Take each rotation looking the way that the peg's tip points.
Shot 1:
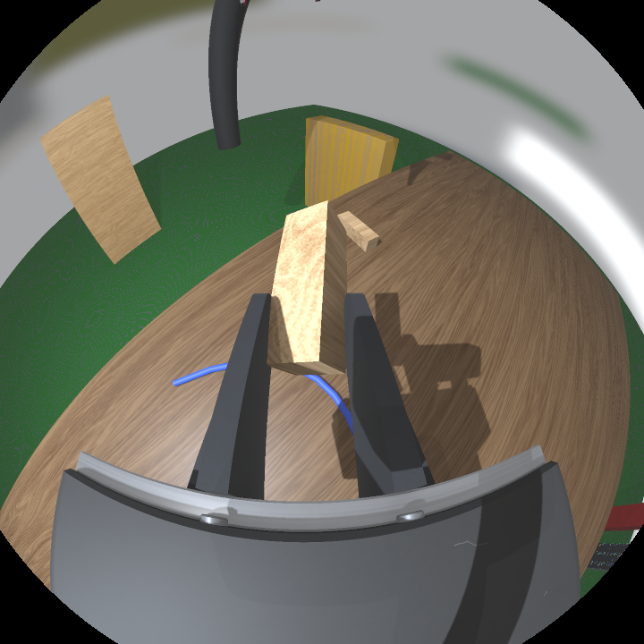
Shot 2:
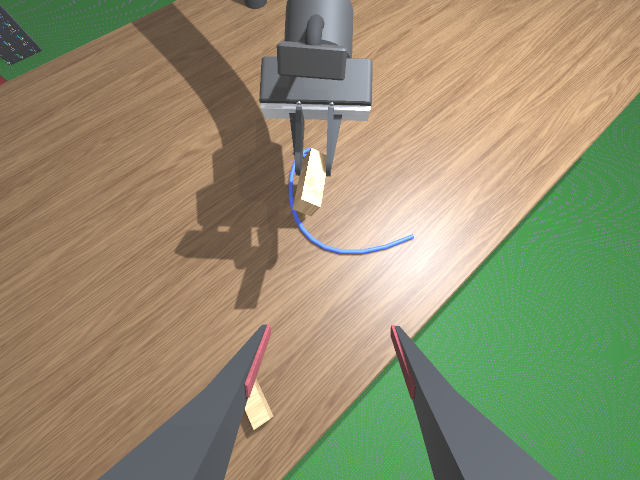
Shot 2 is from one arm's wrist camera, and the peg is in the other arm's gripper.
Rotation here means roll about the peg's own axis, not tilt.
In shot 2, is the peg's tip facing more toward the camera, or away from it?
toward

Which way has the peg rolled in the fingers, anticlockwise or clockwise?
anticlockwise

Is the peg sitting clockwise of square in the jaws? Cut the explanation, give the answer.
no

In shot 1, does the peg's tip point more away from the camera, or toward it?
away
